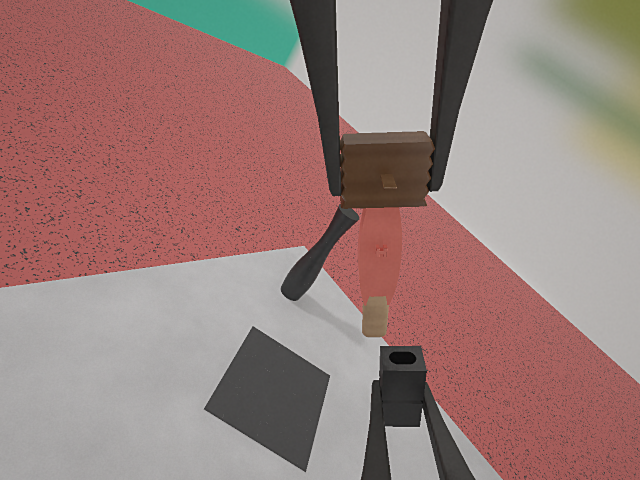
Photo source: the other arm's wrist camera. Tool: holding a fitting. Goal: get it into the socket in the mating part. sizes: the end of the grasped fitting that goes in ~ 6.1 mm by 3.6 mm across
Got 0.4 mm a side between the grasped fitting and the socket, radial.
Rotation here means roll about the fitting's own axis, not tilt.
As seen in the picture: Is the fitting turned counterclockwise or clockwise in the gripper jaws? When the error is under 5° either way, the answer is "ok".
ok
